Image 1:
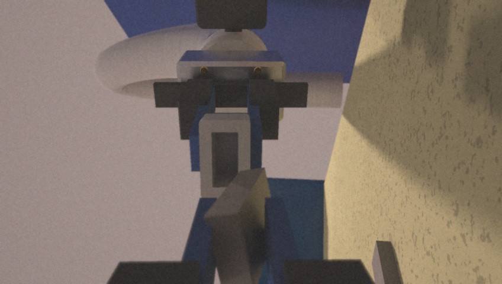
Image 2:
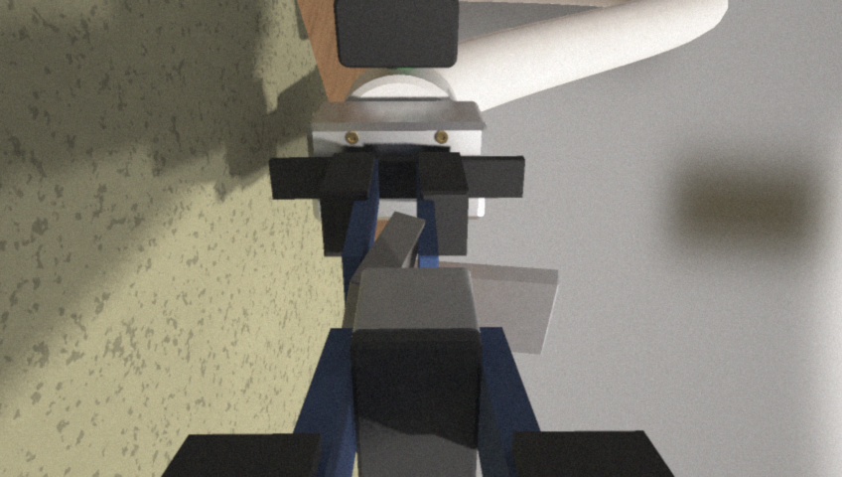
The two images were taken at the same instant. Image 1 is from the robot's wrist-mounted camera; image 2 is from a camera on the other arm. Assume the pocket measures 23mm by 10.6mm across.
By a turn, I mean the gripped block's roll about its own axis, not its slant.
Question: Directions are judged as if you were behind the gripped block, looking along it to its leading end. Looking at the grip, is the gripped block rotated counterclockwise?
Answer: yes
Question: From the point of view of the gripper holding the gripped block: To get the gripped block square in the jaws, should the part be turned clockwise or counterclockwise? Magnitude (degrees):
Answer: clockwise, 12 degrees
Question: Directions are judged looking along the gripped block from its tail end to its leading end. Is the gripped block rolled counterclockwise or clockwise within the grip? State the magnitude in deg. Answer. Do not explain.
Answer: counterclockwise, 12 degrees
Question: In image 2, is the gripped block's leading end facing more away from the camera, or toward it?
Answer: toward
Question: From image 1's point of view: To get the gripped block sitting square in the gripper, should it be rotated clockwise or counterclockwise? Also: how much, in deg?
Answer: clockwise, 12 degrees
